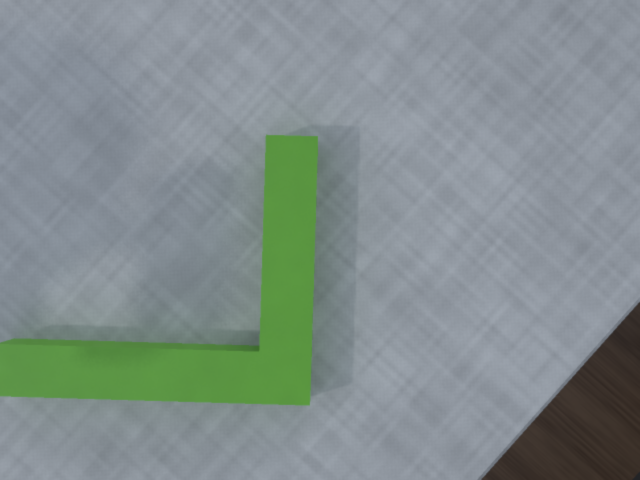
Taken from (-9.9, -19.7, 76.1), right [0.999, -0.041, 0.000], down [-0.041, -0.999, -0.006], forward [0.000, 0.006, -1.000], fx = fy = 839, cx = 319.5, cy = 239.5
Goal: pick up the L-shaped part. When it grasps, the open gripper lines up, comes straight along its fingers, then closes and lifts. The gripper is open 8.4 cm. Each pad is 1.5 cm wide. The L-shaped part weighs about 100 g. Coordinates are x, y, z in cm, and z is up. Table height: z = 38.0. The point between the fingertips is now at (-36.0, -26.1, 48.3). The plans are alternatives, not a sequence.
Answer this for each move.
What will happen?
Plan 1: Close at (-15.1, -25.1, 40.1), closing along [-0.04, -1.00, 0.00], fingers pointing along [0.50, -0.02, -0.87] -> It's held firmly, and lifts cleanly.
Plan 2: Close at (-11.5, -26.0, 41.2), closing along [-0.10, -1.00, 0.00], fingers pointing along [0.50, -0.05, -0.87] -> The fingers miss it, and close on air.
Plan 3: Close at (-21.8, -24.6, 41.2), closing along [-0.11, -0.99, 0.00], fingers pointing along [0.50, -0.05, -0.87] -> The fingers miss it, and close on air.
